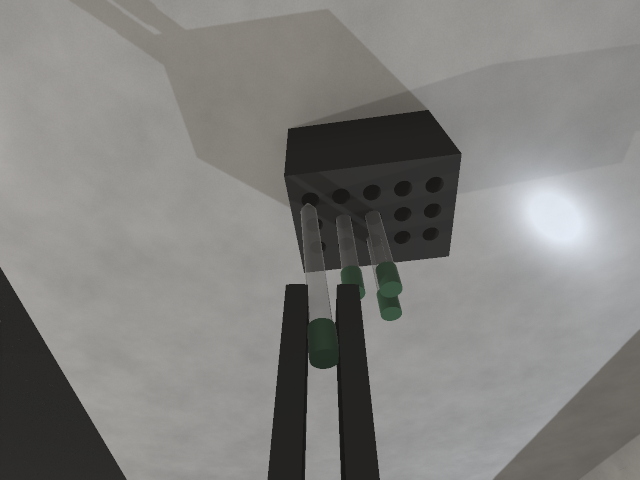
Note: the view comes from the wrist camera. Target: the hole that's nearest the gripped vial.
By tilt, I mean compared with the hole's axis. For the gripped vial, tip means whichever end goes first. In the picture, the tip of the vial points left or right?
left

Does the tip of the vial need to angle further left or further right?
Further right

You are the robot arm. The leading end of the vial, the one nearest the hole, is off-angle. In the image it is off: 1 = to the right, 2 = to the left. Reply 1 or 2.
2

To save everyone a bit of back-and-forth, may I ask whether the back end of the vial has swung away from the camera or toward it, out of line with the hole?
Toward

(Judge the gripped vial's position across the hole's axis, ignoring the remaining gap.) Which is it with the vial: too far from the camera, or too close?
Too far from the camera, 3 mm.

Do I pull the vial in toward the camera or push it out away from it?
Pull it in toward the camera, 3 mm.

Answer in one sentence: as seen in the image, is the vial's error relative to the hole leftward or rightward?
Its error is leftward.

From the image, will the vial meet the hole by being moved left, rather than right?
No
